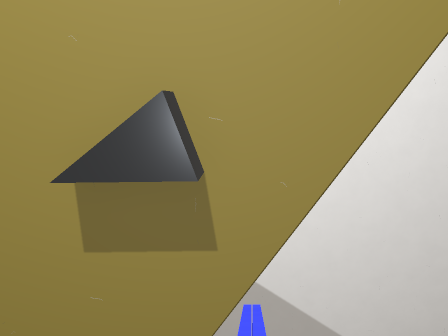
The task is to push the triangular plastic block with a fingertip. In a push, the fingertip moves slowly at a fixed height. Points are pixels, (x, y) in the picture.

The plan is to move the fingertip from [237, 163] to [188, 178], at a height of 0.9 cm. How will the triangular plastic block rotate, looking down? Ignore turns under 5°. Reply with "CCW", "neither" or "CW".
CW
